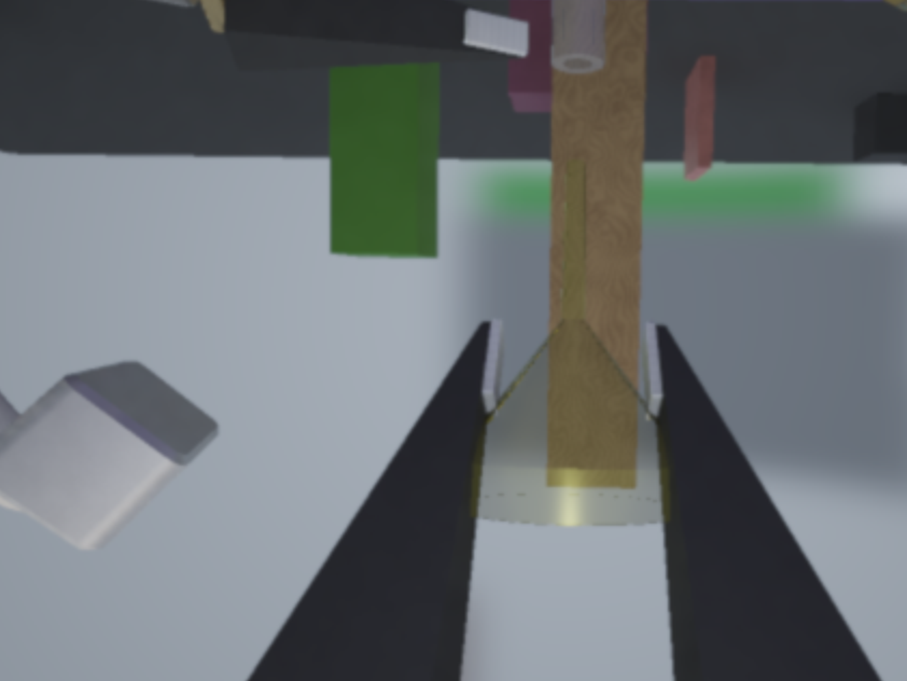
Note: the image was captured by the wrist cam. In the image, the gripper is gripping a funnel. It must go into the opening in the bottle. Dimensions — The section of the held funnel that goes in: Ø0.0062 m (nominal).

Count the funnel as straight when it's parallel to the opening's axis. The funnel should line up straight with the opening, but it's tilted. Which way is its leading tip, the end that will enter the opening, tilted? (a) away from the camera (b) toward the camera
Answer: a
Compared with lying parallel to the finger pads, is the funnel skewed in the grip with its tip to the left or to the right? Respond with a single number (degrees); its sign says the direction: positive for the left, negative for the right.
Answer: 0
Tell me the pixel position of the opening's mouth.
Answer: [577, 64]
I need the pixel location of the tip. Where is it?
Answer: [576, 163]
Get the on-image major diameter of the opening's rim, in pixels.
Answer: 30 px
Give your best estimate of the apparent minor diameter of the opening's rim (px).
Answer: 11 px
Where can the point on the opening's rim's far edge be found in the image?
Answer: [577, 69]
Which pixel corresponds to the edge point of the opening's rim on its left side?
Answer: [563, 63]
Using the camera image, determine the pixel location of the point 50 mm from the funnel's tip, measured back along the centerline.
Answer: [572, 356]
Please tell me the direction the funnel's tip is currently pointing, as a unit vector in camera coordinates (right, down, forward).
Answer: [0.02, -0.98, 0.21]
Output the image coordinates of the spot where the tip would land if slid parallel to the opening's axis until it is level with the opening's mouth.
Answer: [577, 64]
